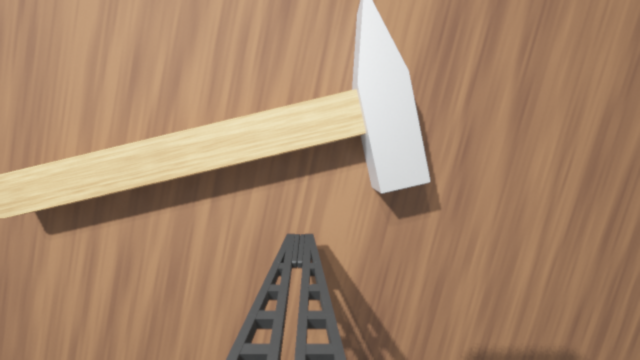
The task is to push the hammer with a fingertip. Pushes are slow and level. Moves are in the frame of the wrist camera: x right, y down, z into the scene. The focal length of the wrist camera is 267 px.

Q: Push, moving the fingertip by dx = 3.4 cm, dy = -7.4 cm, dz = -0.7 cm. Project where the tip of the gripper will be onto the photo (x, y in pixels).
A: [376, 70]

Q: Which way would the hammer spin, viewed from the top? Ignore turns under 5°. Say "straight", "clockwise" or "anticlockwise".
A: clockwise
